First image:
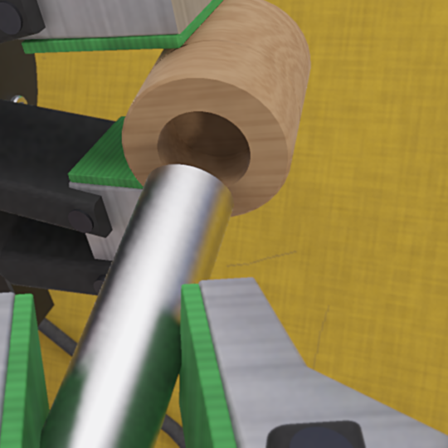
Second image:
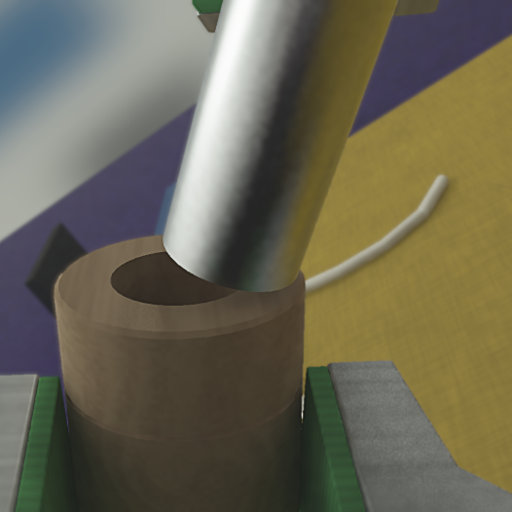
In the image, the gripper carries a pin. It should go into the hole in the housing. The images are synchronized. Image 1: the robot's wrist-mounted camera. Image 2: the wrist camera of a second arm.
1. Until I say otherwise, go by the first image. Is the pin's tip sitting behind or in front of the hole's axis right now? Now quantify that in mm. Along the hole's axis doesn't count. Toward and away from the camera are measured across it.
behind, 4.6 mm
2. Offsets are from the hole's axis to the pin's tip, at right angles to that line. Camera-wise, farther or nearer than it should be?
Farther
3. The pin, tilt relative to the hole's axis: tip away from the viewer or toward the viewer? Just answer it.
toward
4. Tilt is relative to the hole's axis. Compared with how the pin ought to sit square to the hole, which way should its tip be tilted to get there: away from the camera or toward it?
Away from the camera
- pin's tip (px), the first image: (189, 194)
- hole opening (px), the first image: (202, 152)
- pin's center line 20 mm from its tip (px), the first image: (135, 337)
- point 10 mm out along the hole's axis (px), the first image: (184, 201)
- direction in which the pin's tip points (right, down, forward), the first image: [0.36, -0.79, 0.50]
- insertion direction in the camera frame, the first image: [0.32, -0.61, 0.73]
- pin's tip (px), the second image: (230, 252)
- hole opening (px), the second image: (178, 275)
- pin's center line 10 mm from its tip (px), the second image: (266, 136)
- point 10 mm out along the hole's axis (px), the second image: (174, 159)
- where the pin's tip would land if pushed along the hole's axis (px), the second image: (231, 283)
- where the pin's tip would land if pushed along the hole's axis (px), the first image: (194, 181)
